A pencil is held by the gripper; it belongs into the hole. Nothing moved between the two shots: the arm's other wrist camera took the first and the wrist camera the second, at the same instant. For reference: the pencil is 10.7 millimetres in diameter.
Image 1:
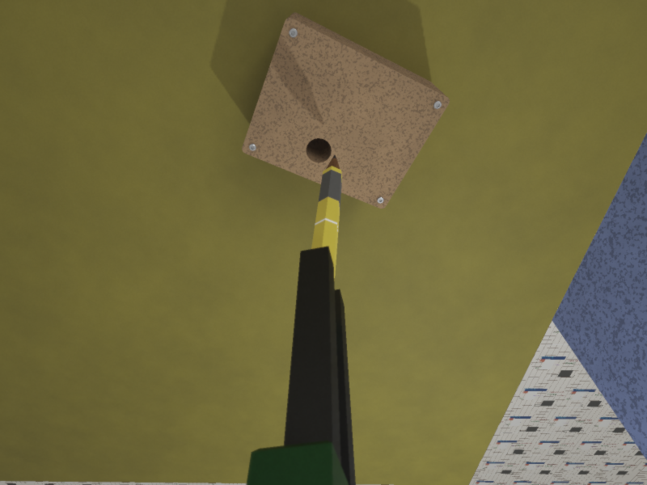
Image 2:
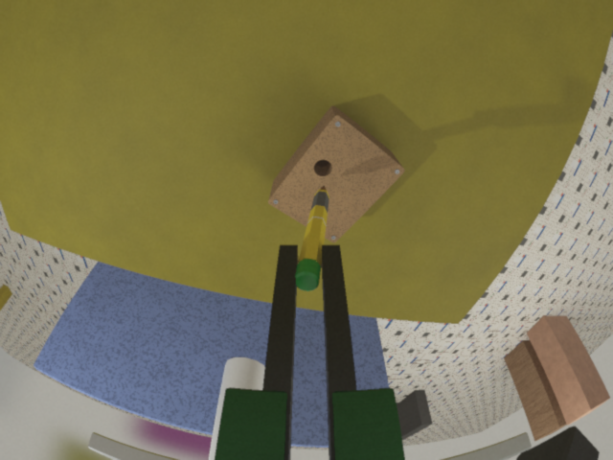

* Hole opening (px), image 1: x=318, y=150
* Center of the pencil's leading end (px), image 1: x=334, y=156
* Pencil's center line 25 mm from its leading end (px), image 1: x=331, y=180
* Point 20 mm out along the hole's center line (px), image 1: x=318, y=164
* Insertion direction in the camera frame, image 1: [0.00, -0.56, 0.83]
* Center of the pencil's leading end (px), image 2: x=323, y=186
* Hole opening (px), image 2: x=322, y=168
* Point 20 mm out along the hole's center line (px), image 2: x=324, y=178
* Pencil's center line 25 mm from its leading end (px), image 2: x=321, y=198
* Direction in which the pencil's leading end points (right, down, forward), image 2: [0.11, -0.47, 0.87]
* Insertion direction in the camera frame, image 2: [0.00, -0.56, 0.83]
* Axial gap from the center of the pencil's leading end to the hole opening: 1.4 cm
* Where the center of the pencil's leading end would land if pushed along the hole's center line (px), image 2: x=322, y=178
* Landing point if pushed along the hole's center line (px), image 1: x=334, y=147
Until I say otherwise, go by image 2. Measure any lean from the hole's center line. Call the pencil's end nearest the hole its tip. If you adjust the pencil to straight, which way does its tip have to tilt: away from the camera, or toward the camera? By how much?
Toward the camera, 7 degrees
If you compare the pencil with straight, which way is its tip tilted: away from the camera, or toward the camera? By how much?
Away from the camera, 7 degrees
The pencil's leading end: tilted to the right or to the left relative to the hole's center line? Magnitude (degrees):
5° right
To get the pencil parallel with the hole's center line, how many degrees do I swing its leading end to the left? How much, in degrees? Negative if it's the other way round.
5
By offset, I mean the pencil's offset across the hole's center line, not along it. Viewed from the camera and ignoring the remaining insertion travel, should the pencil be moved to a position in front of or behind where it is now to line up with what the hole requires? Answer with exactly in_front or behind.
in_front
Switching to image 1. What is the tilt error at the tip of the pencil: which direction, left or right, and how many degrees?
Right, 5°
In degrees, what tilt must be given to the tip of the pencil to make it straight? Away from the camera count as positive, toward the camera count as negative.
+7°
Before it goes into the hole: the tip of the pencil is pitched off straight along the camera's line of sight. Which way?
Toward the lens
